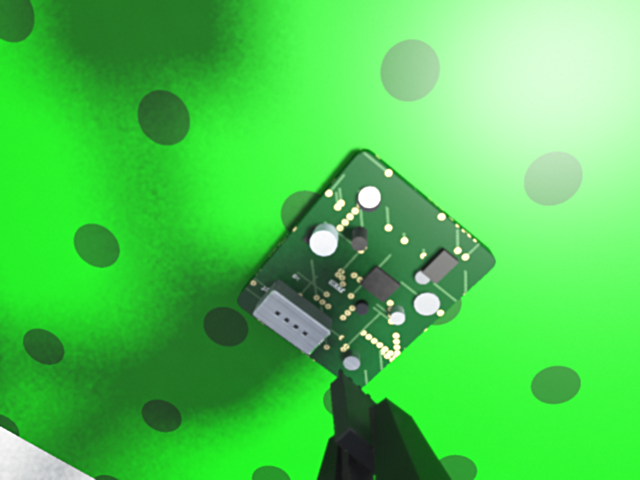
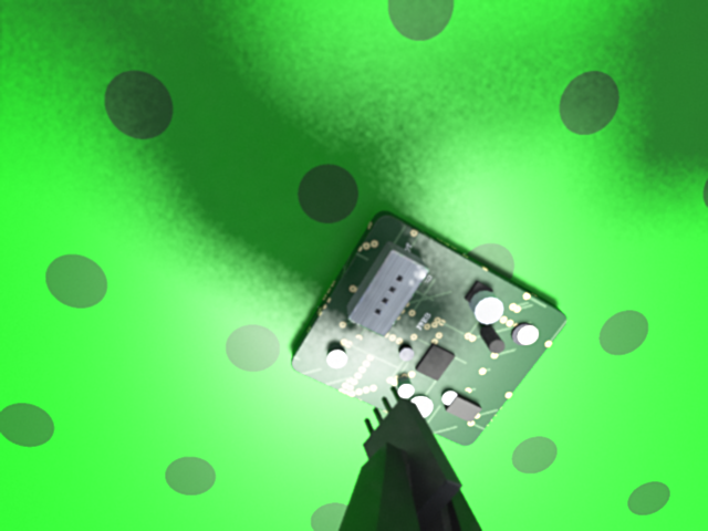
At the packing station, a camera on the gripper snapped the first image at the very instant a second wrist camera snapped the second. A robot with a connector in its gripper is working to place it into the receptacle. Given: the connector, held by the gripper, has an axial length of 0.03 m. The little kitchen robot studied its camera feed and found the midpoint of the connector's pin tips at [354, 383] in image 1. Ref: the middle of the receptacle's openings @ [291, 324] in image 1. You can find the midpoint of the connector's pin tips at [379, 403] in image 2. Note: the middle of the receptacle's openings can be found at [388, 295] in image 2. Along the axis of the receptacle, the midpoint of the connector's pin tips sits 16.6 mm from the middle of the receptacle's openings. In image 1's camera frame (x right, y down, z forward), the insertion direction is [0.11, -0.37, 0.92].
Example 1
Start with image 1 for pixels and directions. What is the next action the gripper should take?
Swing the connector's tail end 6° left and 11° farther from the camera, pivoting on its leading end. Turn it 6° counterclockwise, as seen from its tail end. Shift the connector 20.5 mm left and 4.0 mm closer to the camera. Then guide it straight in.
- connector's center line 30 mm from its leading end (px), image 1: [368, 455]
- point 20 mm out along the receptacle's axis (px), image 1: [278, 364]
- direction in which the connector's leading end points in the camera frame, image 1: [-0.02, -0.20, 0.98]
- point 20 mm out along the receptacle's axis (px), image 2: [402, 333]
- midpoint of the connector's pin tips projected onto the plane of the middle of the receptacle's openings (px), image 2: [371, 366]
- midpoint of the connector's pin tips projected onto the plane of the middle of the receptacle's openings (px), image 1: [356, 347]

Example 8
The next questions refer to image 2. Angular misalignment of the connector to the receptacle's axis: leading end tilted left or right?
left

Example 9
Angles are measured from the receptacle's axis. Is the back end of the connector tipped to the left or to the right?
right
